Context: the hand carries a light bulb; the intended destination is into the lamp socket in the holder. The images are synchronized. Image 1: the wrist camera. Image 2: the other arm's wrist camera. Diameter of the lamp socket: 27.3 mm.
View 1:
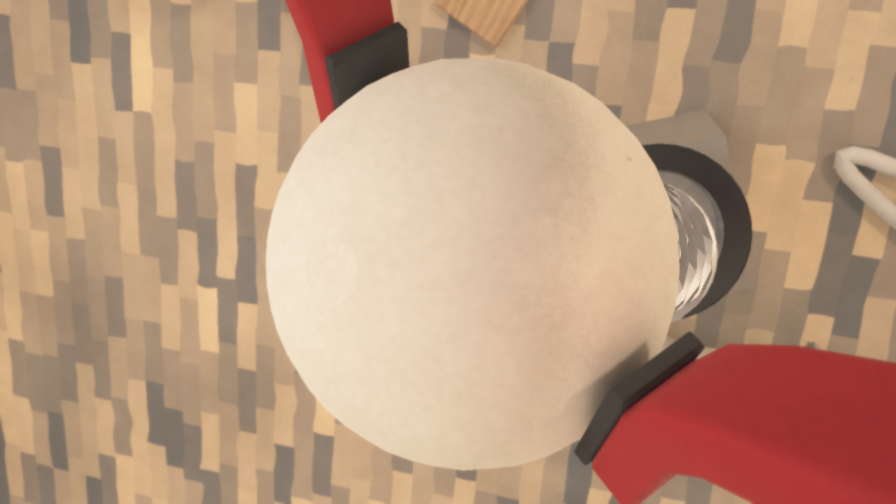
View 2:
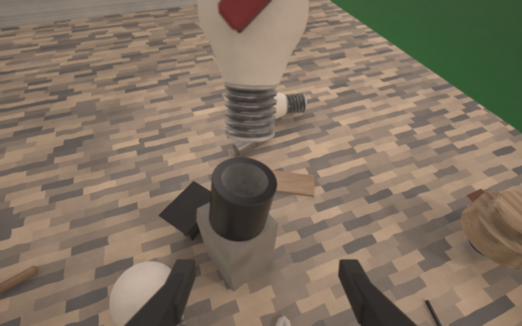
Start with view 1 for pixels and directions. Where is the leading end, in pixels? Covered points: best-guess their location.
(646, 253)
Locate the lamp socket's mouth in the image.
(656, 233)
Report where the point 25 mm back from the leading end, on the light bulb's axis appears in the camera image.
(583, 256)
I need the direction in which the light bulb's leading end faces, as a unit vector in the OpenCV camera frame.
[0.58, -0.02, 0.81]
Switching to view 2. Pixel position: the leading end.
(249, 134)
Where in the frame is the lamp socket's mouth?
(245, 179)
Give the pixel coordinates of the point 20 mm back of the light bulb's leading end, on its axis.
(251, 94)
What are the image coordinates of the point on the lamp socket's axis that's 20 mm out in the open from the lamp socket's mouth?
(250, 153)
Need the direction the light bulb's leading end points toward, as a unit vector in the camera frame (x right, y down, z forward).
[-0.04, 0.91, 0.40]
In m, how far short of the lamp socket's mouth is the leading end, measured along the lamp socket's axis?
0.0321 m
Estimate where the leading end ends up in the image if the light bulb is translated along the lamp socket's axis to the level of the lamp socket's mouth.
(241, 178)
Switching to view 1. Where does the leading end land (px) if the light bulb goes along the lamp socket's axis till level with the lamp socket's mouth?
(650, 240)
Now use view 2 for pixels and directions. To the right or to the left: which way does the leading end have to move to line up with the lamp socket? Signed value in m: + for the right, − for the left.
0.0020
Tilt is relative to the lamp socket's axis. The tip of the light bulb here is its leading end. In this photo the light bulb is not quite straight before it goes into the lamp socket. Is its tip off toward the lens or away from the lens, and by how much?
Toward the lens, 18.0°
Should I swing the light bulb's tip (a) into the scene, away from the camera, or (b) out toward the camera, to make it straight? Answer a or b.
a
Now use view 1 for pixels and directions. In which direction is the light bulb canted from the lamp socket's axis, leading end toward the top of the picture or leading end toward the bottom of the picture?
Down
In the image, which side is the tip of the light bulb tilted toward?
Right
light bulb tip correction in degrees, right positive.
-19.5
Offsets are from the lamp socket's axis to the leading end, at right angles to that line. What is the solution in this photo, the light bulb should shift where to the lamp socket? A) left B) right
B
